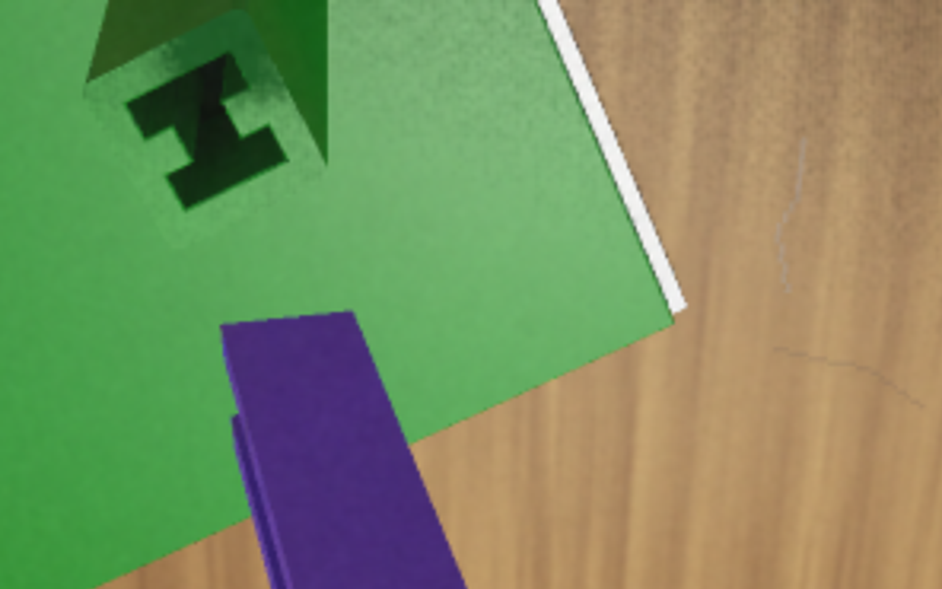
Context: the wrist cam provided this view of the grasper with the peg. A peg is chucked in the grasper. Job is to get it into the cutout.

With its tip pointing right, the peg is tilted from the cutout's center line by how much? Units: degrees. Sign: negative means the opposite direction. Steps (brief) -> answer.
Tip at [292, 378]
20 mm back along its center line: [335, 510]
If it were straight, that would be at [287, 519]
The difference has a component of 46.8 px right
At about 17.07 px/mm, that's 46.8 / 17.07 = 2.7 mm
Its tail end leans asin(2.7 / 20) = 8° that way, so its tip points left
=> -8
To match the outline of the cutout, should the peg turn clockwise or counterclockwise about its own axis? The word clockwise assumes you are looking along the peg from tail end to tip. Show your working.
Across its tip, its midline runs from [226, 385] to [357, 371]
Matched to the cutout, that would run from [234, 409] to [350, 347]
So it's rolled about 23° clockwise
=> counterclockwise
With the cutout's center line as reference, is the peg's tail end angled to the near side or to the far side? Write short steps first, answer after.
Tip at [292, 378]
20 mm back along its center line: [335, 510]
If it were straight, that would be at [287, 519]
The difference has a component of 13.1 px to the near side
At about 15.35 px/mm, that's 13.1 / 15.35 = 0.9 mm
Its tail end leans asin(0.9 / 20) = 3° that way, so its tip points to the far side
=> near side
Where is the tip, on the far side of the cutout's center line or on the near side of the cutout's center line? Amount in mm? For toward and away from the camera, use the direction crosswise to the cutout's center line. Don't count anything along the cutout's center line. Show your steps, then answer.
Tip at [292, 378], cutout at [206, 132]
Gap along the axis ≈ 40.0 mm
Pushed straight in, it lands at [298, 170]
Its miss has a component of 25.5 px to the far side
Scale that way ≈ 12.6 px/mm
Offset = 25.5 / 12.6 = 2.0 mm
=> far side, 2.0 mm
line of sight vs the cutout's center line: 18°
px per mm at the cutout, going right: 12.9
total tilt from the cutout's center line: 8°
